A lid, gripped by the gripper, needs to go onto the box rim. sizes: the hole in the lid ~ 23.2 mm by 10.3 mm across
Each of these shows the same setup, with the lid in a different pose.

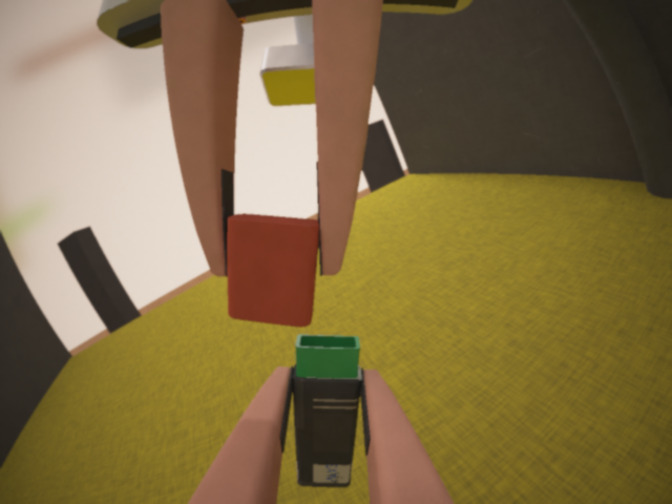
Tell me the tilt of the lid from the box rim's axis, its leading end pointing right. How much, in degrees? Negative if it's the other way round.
-4
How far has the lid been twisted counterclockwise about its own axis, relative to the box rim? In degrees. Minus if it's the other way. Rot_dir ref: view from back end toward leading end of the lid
-2
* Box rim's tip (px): (327, 341)

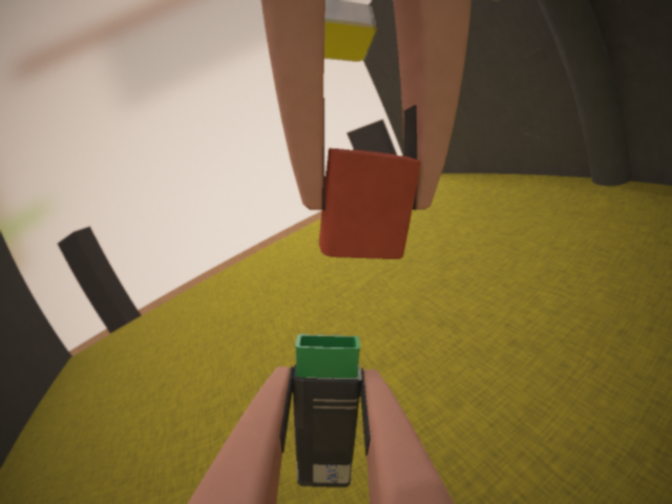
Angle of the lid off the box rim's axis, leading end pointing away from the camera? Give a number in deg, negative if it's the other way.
8
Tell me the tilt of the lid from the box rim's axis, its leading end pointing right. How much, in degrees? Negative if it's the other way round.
-5
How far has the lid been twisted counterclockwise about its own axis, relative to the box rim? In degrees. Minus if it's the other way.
9
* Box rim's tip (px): (327, 341)

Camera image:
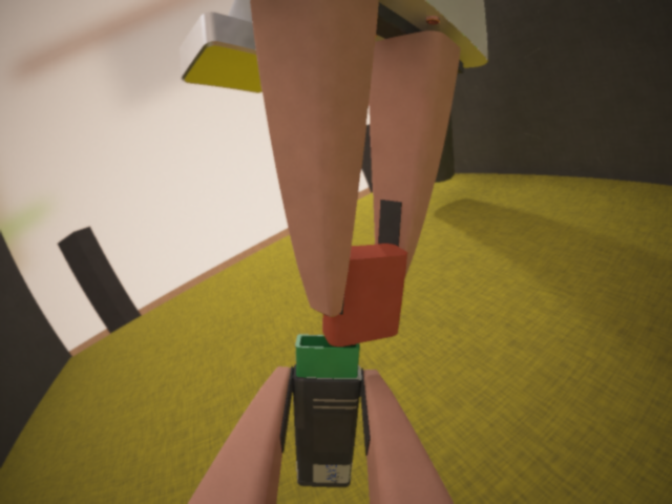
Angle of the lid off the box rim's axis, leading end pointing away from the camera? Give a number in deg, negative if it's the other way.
3
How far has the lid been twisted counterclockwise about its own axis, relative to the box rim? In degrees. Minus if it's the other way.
19
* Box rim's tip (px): (327, 341)

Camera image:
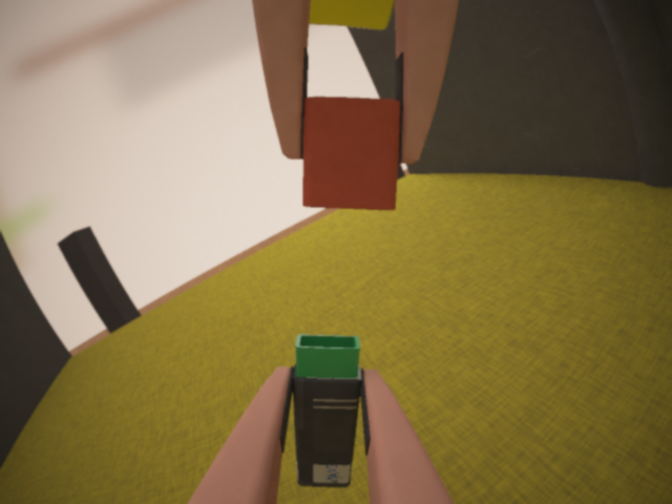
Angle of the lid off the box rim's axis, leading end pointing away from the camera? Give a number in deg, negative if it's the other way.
0
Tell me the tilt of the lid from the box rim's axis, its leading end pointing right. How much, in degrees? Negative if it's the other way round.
0
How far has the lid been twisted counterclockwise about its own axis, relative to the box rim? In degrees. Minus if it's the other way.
-2
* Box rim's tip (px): (327, 341)

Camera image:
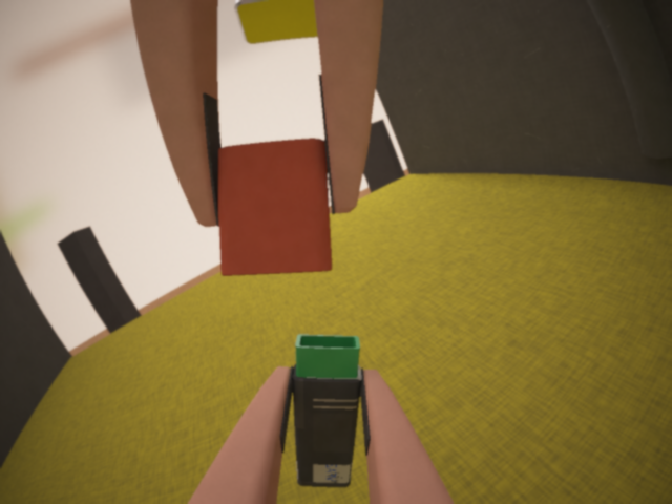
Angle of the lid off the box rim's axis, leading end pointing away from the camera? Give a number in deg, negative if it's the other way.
-15
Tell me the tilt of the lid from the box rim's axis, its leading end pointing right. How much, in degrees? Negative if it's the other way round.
4
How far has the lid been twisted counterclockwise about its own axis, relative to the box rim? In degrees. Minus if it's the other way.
0
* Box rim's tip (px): (327, 341)

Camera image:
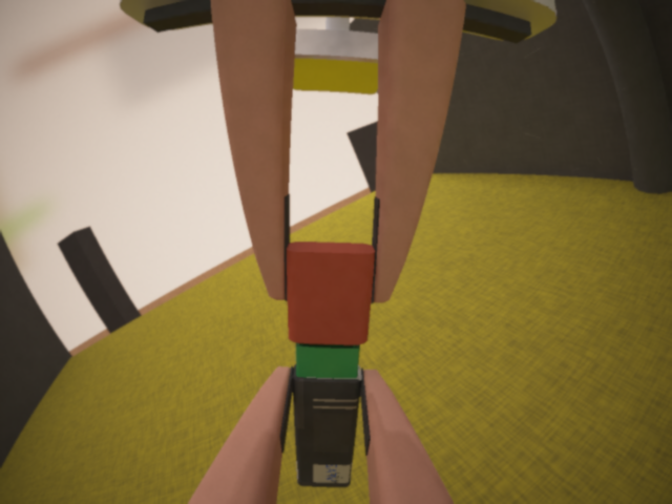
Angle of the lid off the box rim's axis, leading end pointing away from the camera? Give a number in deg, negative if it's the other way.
0
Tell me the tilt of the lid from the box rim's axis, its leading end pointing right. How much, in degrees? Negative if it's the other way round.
0
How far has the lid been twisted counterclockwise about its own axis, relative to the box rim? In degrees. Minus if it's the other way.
0
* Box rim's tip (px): (327, 341)

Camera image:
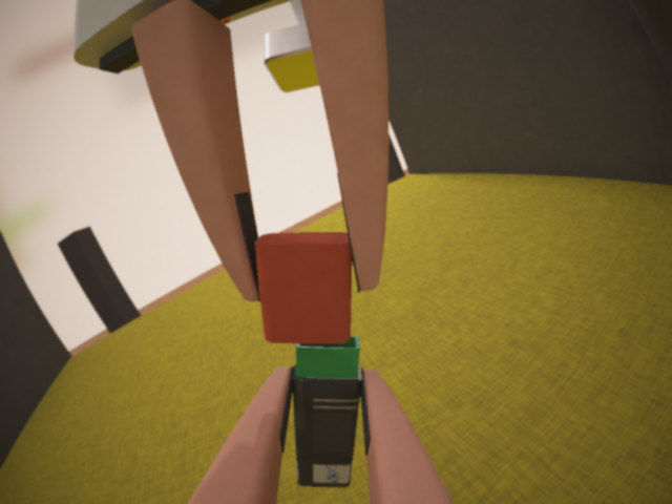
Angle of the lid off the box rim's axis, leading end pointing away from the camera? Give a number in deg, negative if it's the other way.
2
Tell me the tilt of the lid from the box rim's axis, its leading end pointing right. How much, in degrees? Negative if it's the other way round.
2
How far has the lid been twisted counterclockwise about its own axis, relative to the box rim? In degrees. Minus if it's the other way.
1
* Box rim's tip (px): (327, 341)

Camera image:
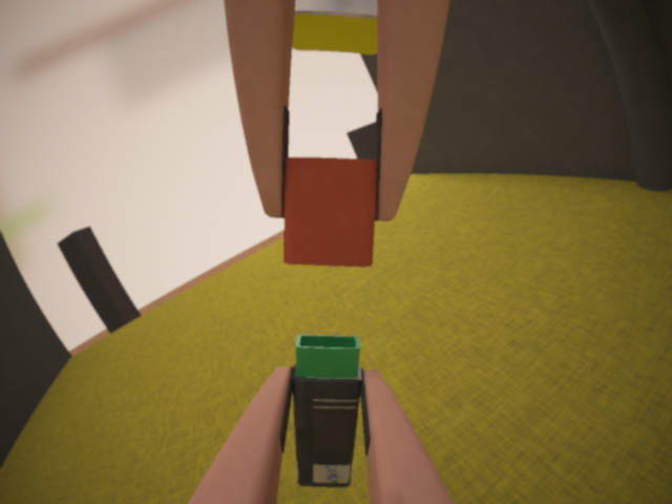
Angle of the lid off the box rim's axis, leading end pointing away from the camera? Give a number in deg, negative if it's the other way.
-6
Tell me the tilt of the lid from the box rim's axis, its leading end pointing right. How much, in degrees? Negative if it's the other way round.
0
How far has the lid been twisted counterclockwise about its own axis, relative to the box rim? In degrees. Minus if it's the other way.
0
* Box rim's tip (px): (327, 341)
